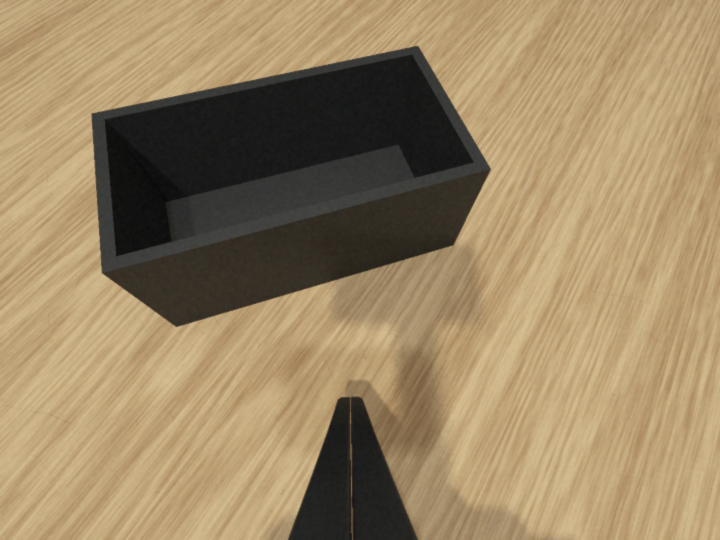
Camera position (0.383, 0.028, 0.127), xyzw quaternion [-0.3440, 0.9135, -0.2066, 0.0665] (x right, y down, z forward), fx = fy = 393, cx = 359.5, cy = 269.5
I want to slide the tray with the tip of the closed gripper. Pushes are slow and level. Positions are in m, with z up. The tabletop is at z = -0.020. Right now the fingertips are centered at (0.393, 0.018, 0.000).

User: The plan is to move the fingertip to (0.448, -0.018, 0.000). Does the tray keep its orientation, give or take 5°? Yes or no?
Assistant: Yes
